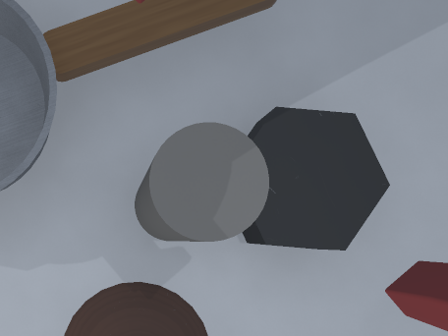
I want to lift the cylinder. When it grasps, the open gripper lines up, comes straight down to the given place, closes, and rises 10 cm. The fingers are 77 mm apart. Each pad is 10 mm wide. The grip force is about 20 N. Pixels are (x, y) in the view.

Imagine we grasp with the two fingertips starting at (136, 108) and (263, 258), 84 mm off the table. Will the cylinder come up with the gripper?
Yes
